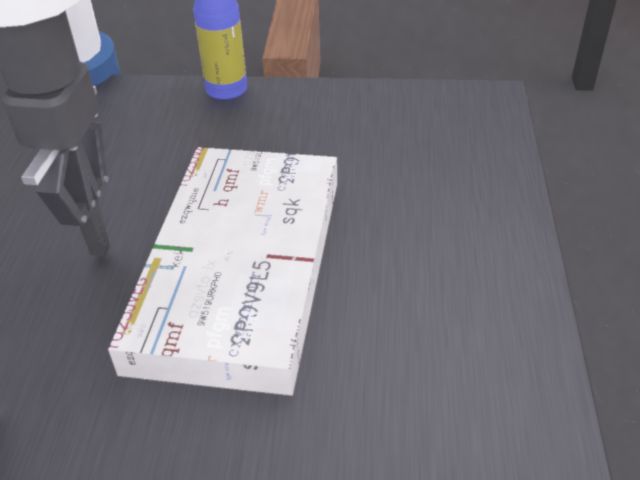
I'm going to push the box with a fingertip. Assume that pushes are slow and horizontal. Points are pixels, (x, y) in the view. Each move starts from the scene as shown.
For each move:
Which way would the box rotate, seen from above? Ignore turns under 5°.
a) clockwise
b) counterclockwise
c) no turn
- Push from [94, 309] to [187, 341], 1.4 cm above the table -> b
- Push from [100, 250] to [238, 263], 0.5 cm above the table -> c
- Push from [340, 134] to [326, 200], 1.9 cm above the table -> a
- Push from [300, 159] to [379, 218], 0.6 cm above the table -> a
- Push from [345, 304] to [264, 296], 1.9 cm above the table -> a
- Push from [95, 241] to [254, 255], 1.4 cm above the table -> c
